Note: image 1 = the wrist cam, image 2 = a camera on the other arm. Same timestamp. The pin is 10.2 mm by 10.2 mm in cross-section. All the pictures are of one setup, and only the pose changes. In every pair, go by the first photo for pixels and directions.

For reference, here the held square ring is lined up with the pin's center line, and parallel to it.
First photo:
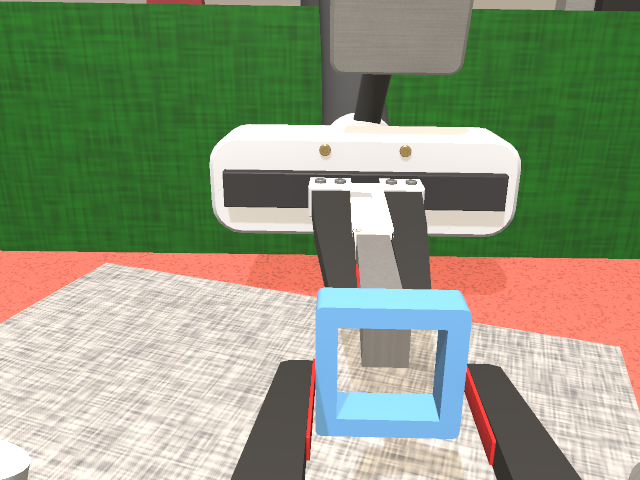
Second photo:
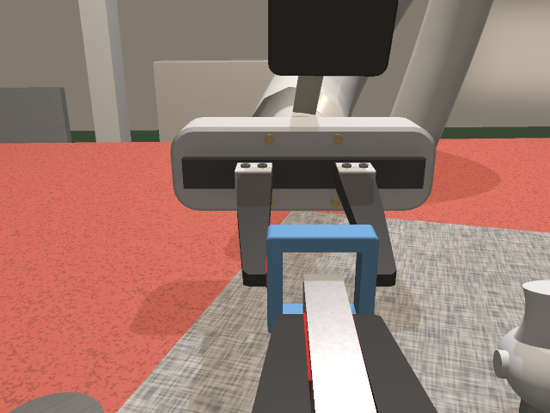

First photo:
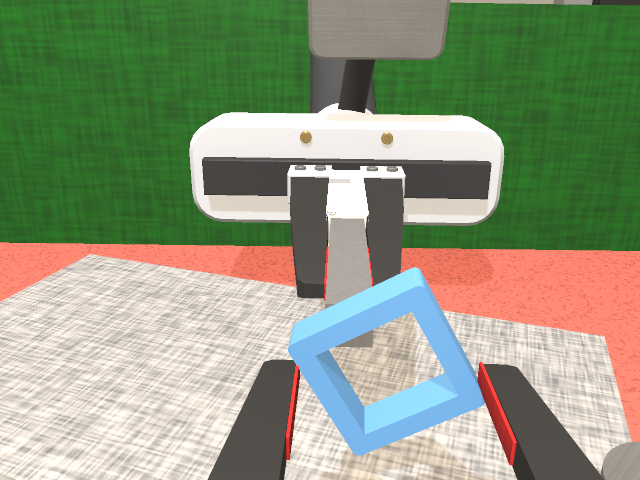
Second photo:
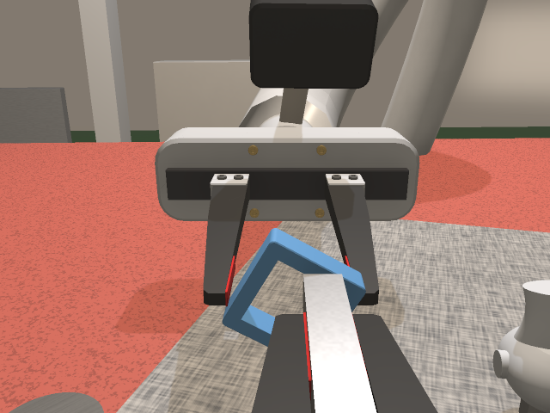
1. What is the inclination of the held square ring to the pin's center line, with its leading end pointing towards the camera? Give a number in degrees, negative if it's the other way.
0

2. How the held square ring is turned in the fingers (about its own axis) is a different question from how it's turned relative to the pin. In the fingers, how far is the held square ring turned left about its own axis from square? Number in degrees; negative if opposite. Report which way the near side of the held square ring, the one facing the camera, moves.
29
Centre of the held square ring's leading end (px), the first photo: (385, 351)
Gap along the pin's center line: 0.7 mm

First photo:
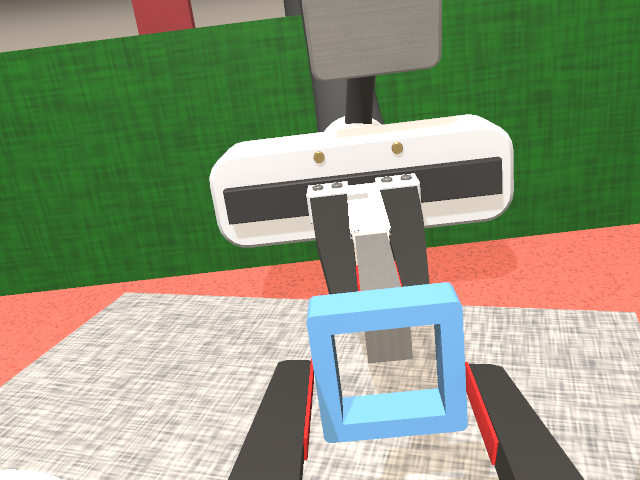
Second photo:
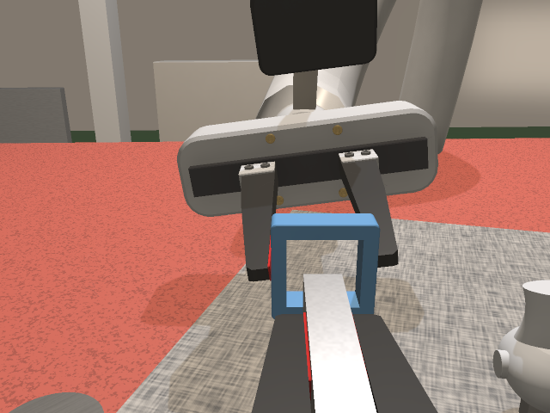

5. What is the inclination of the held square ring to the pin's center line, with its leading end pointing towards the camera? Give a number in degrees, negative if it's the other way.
0

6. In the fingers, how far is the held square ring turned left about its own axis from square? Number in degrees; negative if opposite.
8
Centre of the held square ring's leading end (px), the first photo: (386, 351)
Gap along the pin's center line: 6.4 mm

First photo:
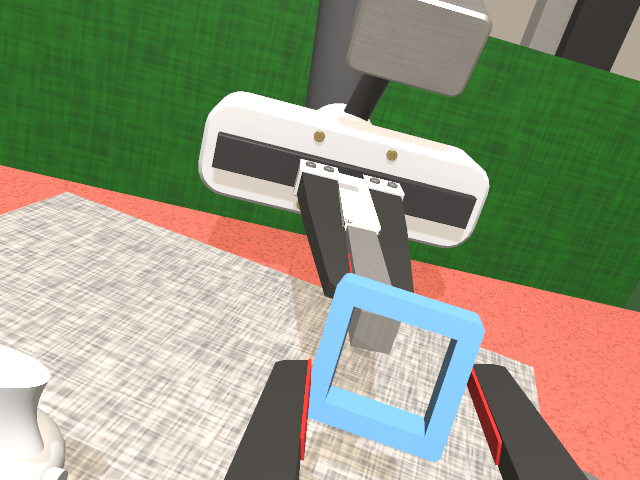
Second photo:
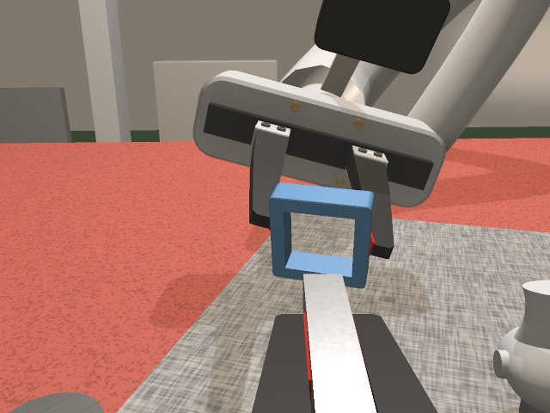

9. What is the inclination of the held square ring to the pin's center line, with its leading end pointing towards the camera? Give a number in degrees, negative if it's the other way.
-17

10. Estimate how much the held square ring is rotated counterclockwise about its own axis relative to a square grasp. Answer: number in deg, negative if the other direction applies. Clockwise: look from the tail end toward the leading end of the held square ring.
-15
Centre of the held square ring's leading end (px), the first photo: (391, 356)
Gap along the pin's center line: 17.8 mm

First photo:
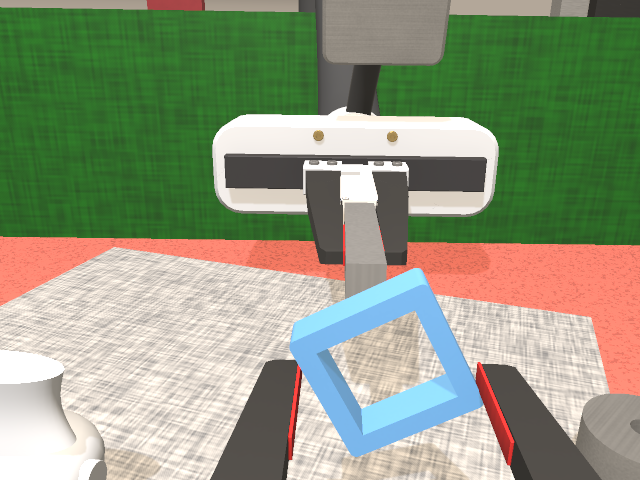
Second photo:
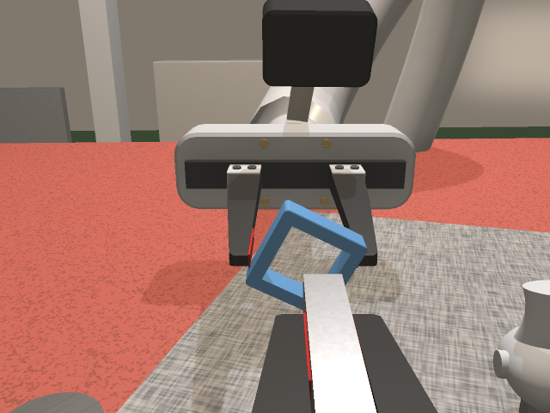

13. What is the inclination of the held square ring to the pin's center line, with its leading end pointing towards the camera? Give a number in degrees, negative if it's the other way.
-1

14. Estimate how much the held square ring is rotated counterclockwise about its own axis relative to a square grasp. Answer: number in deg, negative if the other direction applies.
27
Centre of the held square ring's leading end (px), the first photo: (384, 352)
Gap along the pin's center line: 24.7 mm

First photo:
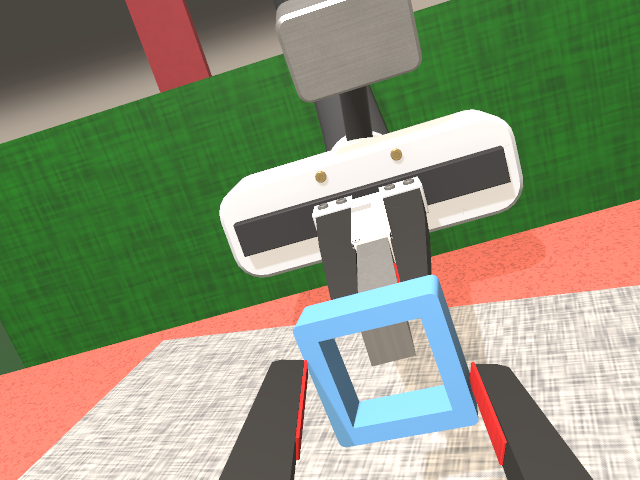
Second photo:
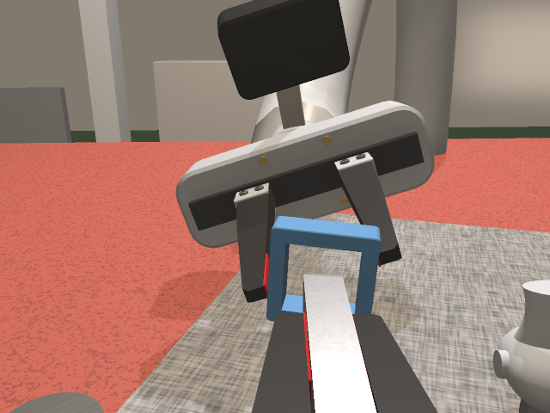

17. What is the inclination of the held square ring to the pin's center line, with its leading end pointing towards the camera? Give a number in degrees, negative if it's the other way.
1

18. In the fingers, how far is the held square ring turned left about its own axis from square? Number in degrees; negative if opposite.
21
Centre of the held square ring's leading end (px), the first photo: (389, 351)
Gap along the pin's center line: 4.7 mm
